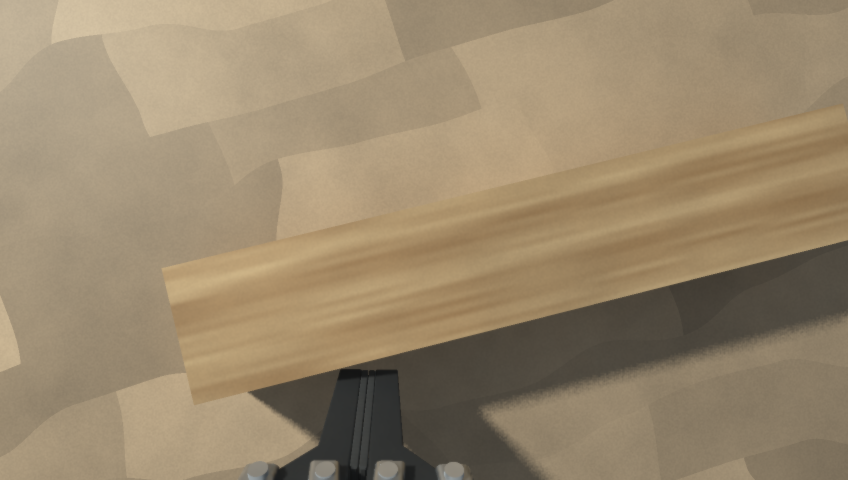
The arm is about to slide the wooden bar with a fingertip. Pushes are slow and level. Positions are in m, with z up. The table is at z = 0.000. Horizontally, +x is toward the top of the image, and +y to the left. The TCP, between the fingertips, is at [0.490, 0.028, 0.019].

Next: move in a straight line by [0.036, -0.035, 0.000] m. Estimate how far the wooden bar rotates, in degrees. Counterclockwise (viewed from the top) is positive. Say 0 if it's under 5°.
-13

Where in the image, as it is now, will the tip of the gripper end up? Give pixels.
[484, 275]
